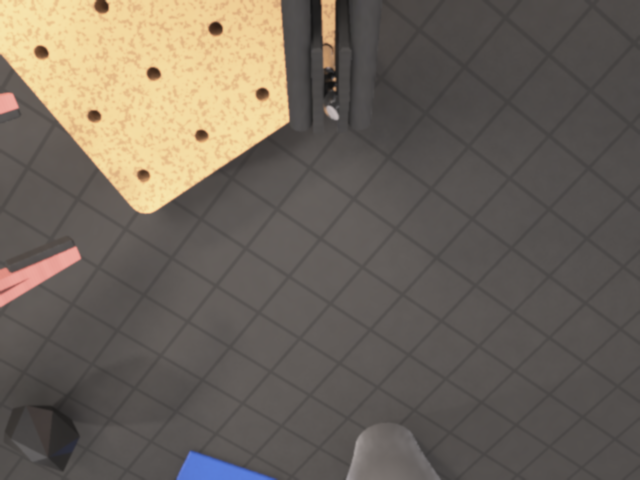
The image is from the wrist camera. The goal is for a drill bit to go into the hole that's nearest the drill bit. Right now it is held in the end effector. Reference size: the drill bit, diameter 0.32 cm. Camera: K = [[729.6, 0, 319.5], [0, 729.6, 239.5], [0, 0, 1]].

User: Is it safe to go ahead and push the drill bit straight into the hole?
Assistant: Yes. It's lined up and straight, so slide it straight in.
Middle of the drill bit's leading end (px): (325, 51)
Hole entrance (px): (326, 50)
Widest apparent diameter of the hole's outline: 15 px
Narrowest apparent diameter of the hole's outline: 14 px
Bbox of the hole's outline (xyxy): [319, 43, 333, 58]
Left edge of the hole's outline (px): (319, 50)
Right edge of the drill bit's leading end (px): (332, 51)
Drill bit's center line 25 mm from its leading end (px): (328, 74)
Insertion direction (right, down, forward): [-0.01, -0.43, 0.90]
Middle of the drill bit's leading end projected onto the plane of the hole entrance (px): (325, 50)
